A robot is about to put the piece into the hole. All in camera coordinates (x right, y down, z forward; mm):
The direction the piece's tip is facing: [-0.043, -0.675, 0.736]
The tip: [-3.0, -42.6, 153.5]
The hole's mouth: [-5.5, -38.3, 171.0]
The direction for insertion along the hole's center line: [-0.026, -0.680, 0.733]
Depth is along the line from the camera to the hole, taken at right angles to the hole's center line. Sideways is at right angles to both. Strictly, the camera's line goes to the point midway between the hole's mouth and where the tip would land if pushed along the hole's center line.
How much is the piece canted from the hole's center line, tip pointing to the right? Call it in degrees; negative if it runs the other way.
-1
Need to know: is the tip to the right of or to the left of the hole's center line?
right
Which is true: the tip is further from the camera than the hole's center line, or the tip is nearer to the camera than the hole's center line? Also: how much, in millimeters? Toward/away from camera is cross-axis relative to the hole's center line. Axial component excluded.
15.1 mm nearer
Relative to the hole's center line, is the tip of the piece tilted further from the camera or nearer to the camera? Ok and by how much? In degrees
0°
